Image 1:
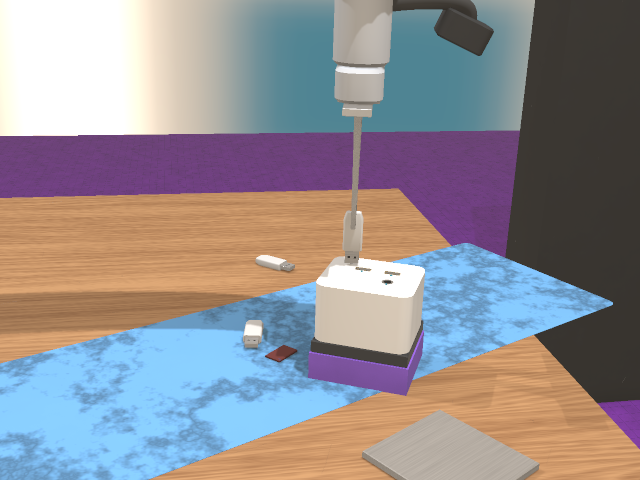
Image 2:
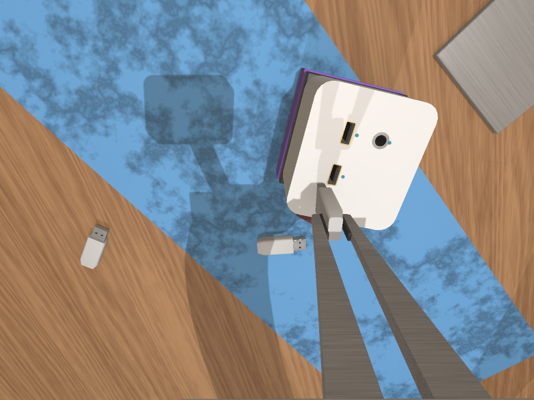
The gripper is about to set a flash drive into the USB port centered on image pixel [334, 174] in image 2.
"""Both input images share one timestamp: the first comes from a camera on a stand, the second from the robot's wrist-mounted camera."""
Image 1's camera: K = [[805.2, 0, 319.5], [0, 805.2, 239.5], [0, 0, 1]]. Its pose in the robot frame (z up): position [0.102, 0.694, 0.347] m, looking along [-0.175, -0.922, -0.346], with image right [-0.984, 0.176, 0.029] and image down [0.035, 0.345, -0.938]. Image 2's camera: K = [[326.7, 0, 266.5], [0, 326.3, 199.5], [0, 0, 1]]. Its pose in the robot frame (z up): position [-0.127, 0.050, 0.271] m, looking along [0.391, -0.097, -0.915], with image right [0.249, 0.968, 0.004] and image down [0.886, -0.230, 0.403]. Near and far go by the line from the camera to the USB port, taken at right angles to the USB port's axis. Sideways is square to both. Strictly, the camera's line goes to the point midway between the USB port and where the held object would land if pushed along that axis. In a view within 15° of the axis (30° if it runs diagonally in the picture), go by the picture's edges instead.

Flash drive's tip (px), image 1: [351, 262]
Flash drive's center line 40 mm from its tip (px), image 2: [332, 223]
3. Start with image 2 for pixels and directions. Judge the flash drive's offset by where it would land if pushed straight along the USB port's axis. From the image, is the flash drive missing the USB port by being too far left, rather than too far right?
Yes
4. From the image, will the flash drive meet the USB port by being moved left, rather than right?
No
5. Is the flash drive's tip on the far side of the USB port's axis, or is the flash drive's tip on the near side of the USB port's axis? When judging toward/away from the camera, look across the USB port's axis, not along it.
Far side
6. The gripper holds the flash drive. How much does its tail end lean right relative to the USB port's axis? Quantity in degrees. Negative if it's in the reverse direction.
0
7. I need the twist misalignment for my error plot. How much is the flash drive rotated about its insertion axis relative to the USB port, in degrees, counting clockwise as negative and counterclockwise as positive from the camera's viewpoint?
12°
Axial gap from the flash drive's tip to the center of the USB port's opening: 2 mm
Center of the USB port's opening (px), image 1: [363, 269]
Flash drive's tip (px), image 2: [320, 192]
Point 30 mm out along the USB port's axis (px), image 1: [364, 236]
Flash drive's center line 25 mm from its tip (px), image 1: [352, 235]
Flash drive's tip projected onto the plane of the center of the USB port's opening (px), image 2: [319, 190]
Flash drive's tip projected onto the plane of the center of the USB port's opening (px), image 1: [351, 265]
